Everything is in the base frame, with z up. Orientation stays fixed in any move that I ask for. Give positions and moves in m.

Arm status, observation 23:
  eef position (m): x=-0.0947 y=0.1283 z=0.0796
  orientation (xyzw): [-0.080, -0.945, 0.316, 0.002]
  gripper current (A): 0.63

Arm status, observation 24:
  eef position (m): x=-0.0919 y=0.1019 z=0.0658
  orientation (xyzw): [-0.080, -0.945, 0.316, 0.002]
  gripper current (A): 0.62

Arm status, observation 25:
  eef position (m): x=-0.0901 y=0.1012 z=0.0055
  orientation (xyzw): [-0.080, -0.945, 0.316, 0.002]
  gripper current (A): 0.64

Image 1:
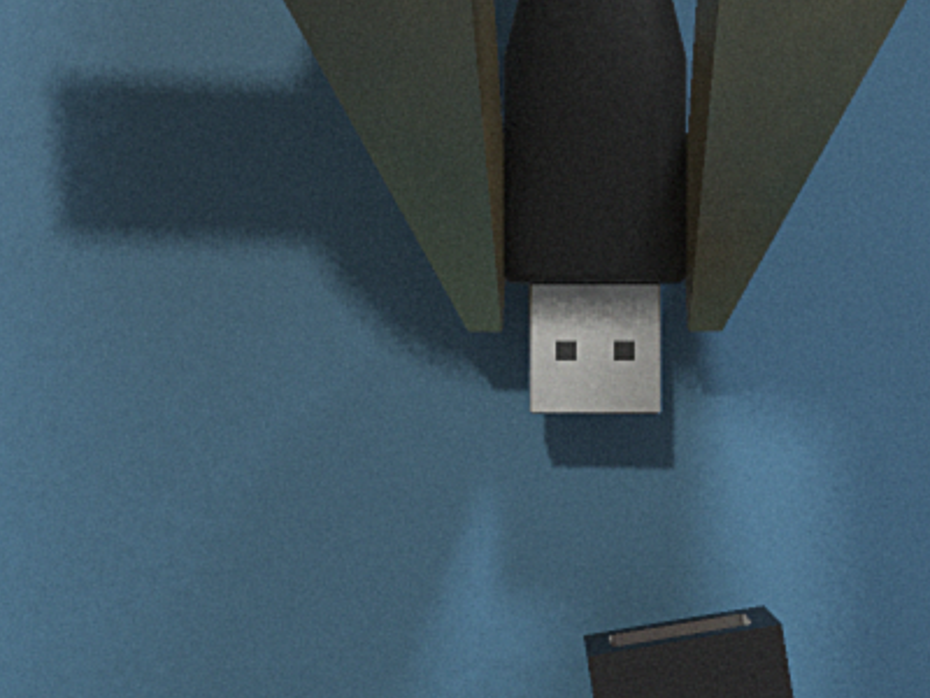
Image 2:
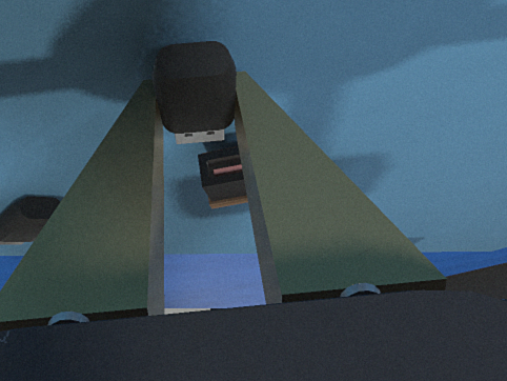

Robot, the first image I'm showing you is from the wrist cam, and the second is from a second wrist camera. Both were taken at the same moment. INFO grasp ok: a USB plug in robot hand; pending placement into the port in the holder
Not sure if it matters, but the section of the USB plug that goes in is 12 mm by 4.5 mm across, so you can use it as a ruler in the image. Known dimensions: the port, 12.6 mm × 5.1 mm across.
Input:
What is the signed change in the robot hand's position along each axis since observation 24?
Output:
x=0.0018 y=-0.0007 z=-0.0603

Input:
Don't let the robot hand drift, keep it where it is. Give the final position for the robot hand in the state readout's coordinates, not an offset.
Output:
x=-0.0901 y=0.1012 z=0.0055
